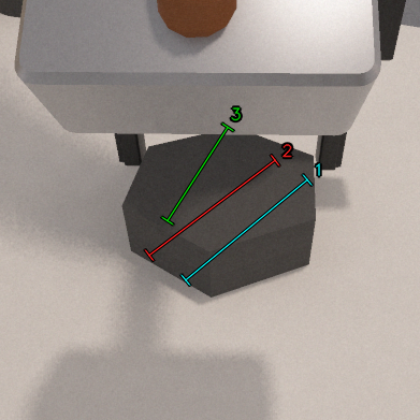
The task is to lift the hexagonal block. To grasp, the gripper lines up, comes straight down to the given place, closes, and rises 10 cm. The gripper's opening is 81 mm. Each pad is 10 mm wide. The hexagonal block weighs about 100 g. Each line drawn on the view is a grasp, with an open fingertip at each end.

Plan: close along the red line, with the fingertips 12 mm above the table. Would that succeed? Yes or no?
Yes
